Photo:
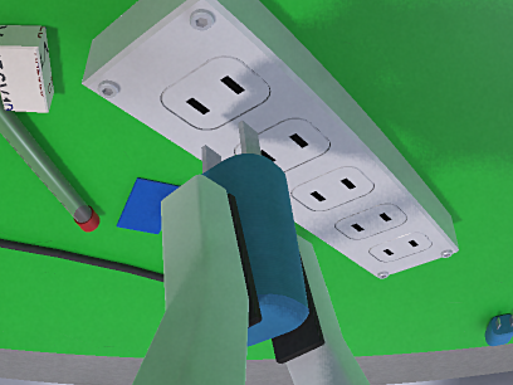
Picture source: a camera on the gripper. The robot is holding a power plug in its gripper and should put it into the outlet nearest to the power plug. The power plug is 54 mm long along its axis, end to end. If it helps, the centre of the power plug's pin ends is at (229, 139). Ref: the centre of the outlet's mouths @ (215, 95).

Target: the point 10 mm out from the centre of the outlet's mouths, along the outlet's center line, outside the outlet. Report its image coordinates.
(215, 123)
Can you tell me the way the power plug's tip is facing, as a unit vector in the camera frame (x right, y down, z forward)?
[-0.03, -0.79, 0.62]
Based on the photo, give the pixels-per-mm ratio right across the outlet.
3.6
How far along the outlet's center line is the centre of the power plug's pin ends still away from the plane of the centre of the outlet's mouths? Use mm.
12.8 mm
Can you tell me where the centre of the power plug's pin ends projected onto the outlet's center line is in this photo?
(215, 131)
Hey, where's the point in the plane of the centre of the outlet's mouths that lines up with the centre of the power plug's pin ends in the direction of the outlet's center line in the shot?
(228, 103)
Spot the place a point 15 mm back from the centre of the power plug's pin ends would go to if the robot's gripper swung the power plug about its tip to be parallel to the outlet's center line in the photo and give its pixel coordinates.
(230, 186)
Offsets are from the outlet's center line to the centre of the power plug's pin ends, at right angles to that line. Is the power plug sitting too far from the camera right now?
Yes
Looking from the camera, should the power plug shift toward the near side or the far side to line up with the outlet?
Near side
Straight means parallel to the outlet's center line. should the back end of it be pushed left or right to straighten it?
left
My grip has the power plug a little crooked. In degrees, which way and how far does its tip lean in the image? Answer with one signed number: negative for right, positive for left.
3°
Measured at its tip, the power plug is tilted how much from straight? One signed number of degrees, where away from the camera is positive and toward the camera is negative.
+6°
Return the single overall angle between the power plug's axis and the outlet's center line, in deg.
7°
